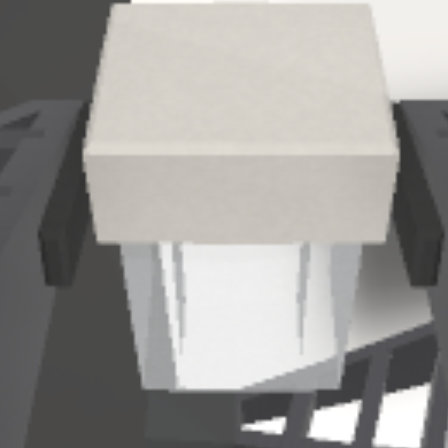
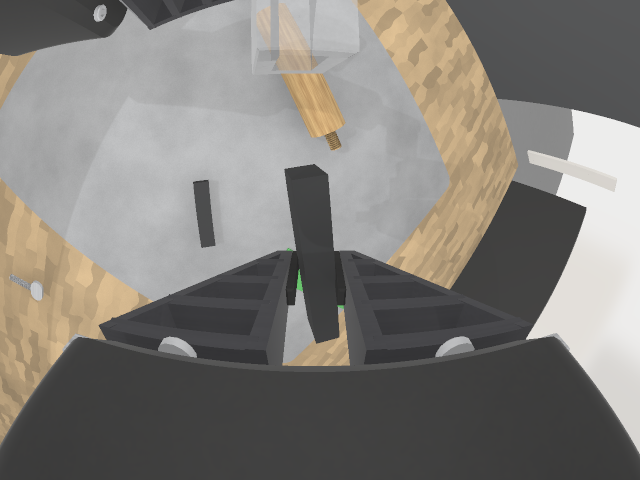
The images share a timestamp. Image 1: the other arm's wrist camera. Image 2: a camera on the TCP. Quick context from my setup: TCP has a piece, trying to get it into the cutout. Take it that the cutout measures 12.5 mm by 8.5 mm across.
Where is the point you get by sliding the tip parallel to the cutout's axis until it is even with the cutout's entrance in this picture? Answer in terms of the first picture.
[182, 314]
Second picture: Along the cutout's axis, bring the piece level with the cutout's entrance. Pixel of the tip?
[300, 70]
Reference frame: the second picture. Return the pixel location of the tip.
[304, 171]
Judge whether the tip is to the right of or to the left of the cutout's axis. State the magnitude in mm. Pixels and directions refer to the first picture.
6 mm left
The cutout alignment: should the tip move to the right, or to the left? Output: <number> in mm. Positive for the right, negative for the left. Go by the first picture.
6
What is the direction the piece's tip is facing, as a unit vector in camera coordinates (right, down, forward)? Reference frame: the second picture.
[-0.09, -0.87, -0.49]
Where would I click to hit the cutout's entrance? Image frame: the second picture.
[297, 63]
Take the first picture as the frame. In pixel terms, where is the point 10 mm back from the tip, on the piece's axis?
[191, 443]
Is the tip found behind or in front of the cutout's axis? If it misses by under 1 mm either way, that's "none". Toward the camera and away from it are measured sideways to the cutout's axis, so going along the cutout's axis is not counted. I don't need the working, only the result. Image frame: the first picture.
Behind
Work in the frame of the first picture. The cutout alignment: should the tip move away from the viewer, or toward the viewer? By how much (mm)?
2 mm toward
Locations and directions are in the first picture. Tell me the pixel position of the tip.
[191, 414]
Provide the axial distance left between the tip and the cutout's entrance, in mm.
23
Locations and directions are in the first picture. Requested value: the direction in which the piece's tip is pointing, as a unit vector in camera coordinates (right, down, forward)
[0.04, -0.73, -0.68]
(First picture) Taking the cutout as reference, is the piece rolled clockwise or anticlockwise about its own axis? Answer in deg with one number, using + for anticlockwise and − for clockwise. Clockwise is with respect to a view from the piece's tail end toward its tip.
1.2
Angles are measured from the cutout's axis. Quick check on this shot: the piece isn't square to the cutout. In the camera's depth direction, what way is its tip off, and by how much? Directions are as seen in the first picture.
Toward the camera, 4.6°
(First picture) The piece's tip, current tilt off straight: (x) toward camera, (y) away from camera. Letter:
x
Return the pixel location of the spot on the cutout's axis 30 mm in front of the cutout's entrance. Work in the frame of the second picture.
[303, 210]
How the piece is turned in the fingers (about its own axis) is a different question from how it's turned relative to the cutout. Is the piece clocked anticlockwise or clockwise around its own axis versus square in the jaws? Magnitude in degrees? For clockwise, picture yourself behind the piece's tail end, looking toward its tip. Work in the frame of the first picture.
14.5 degrees clockwise
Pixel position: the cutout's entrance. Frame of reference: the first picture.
[241, 329]
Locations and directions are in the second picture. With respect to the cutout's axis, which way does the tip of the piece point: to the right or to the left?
Left
